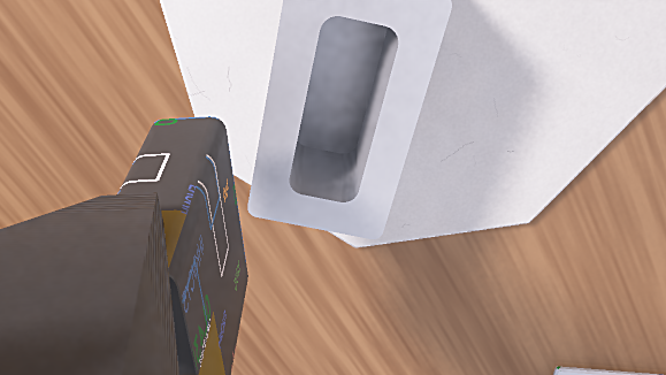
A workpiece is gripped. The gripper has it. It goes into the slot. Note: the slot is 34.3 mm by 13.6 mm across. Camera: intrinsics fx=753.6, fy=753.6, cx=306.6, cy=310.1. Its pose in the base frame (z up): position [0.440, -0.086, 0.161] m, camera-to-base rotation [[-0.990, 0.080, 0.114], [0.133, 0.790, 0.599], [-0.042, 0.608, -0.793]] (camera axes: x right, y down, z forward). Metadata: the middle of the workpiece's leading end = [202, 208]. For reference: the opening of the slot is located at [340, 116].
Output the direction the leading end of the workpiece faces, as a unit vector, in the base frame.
[0.01, 0.01, -1.00]

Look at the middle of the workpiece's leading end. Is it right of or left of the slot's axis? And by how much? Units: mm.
21.1 mm left

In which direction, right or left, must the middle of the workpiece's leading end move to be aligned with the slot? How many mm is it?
21.1 mm right

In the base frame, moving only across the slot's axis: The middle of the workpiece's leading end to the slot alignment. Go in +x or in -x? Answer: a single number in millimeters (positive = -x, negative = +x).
24.5

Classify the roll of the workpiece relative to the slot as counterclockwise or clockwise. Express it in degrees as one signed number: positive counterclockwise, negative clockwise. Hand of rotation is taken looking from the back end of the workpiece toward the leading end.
16

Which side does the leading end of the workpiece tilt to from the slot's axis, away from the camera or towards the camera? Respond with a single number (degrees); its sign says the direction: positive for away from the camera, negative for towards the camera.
1

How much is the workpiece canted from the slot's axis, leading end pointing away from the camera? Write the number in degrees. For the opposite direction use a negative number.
1

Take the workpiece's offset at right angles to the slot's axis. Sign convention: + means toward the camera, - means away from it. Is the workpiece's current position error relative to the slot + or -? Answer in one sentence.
The error is -.

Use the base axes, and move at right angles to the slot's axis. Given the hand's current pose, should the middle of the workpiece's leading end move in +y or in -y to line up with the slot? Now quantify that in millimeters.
6.9 mm -y

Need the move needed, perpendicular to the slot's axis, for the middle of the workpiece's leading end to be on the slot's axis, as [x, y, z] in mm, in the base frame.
[-24.5, -6.9, 0.0]

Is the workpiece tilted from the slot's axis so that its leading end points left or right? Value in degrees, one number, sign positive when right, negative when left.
0

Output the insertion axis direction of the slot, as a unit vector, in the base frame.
[0.00, 0.00, -1.00]
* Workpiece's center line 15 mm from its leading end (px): [188, 255]
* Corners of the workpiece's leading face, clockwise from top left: [148, 119], [224, 115], [249, 285], [184, 288]
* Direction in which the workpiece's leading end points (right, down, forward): [0.04, -0.60, 0.80]
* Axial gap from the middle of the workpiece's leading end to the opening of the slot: 16.6 mm
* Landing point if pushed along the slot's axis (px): [216, 164]
